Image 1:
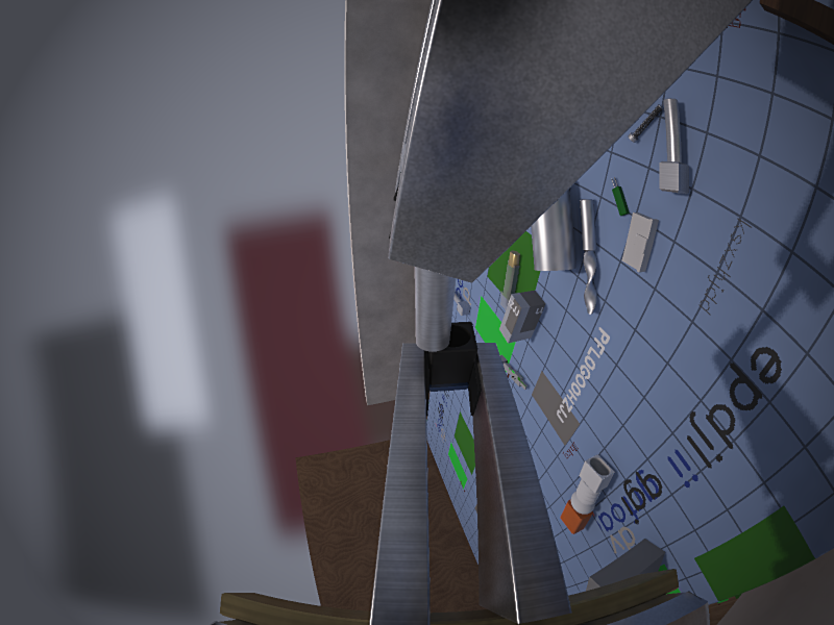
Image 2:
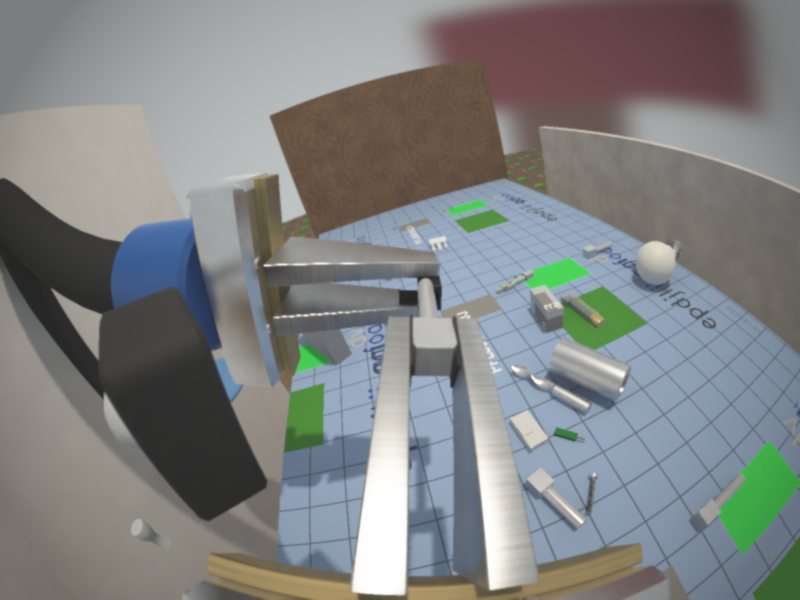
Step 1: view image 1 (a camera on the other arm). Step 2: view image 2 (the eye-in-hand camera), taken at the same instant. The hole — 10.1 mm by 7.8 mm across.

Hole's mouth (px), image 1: (452, 335)
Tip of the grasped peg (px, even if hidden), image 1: (432, 342)
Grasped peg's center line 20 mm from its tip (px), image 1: (434, 289)
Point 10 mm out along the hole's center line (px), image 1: (456, 311)
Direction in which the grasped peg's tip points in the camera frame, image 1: [0.01, 0.67, 0.74]
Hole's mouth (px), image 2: (430, 298)
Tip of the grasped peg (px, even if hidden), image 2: (425, 287)
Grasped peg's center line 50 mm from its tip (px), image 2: (433, 357)
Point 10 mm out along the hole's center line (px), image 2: (431, 309)
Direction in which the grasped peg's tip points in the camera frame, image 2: [0.02, -0.46, 0.89]
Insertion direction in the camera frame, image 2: [0.02, -0.47, 0.88]
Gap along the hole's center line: 0 mm
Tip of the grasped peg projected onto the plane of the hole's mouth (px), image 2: (425, 287)
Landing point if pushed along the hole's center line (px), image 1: (432, 343)
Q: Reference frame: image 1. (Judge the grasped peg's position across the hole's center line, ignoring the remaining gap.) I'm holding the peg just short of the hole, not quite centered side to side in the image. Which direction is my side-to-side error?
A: Leftward.
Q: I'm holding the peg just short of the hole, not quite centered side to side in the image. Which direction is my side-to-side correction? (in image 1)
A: Rightward.
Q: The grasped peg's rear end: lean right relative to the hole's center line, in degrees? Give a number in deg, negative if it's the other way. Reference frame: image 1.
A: -1
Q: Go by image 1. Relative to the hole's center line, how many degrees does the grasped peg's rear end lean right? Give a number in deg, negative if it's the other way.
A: -1
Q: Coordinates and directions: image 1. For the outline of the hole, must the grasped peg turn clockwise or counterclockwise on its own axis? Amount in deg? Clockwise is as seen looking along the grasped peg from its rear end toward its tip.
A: Counterclockwise, 4°
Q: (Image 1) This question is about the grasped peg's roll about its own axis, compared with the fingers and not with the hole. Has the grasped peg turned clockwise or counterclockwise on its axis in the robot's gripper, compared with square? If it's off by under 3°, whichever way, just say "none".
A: none
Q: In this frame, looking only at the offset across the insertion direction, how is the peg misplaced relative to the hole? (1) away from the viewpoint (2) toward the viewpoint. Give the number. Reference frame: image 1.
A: 2
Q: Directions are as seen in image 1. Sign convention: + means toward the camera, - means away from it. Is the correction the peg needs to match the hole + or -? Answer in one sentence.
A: The correction is -.
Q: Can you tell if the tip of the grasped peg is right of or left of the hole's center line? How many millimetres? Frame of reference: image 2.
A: Left, 2 mm
